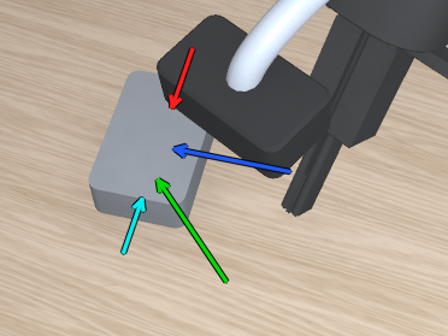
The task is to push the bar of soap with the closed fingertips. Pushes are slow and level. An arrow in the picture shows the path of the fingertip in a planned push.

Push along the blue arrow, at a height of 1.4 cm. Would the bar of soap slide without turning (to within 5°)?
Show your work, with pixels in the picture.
The push goes from [289, 171] to [175, 149].
In the picture, it goes mostly left.
The center of mass is at [157, 147].
The push's line passes through the center of mass.
Pushing left, through the center of mass, slides it with almost no turn.
Answer: Yes.
